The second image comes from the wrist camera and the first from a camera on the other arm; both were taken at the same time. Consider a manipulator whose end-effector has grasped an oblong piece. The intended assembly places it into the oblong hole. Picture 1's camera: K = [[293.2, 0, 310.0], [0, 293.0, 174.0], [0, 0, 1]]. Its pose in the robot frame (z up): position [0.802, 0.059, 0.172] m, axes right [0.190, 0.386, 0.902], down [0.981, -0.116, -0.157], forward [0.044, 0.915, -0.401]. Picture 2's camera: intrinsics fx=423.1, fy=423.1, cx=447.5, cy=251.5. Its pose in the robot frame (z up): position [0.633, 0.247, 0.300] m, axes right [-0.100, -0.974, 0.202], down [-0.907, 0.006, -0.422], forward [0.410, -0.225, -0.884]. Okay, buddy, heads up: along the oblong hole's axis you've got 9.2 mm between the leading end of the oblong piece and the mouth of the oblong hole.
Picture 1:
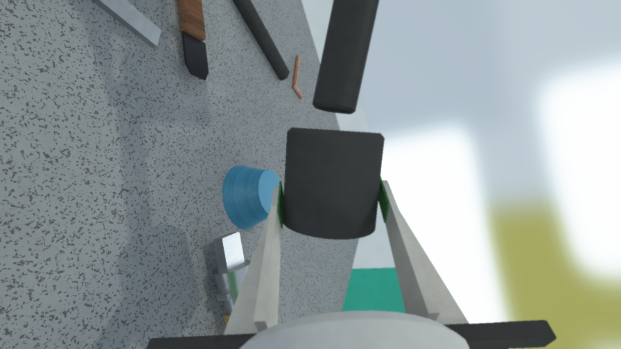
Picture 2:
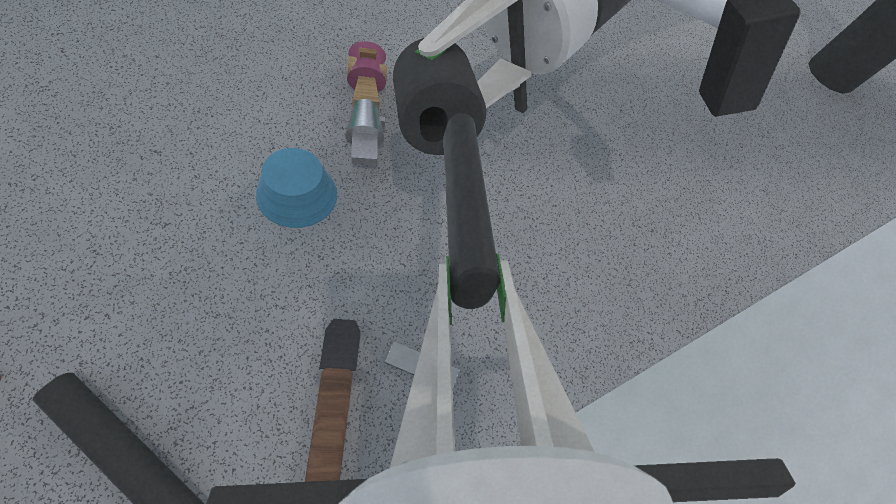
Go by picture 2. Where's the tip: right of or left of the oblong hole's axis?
Right

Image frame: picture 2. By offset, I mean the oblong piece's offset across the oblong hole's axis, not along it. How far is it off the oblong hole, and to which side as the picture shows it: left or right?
12.0 mm to the right

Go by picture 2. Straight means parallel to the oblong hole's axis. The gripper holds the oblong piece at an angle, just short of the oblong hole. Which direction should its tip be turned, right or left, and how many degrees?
Left, 5.3 degrees

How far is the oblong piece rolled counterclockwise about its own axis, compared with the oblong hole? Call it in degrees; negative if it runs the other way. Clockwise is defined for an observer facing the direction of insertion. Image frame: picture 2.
-20.1

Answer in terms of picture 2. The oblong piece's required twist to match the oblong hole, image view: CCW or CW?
CCW

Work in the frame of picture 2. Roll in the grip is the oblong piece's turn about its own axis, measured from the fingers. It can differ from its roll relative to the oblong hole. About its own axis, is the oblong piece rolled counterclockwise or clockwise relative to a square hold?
Clockwise

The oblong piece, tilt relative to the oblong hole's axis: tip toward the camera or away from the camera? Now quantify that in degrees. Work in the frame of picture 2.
Away, 8.1°

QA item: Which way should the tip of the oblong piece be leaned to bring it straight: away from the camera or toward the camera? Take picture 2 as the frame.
The tip should be leaned 8.1° toward the camera.
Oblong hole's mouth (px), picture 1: x=333, y=130
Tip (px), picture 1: x=332, y=110
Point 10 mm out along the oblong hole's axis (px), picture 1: x=334, y=110
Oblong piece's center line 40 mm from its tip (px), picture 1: x=351, y=23
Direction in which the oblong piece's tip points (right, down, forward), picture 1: [-0.20, 0.98, 0.06]
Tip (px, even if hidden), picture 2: x=458, y=131
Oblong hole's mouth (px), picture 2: x=433, y=125
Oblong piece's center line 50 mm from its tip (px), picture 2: x=464, y=185
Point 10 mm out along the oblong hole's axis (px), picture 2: x=436, y=135
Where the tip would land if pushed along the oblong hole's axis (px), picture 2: x=456, y=121
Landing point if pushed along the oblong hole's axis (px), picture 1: x=331, y=129

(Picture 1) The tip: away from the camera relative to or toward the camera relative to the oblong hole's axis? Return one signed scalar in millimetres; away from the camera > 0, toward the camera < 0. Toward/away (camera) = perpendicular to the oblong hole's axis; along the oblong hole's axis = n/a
-12.1

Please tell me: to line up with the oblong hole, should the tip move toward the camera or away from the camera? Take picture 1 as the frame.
Away
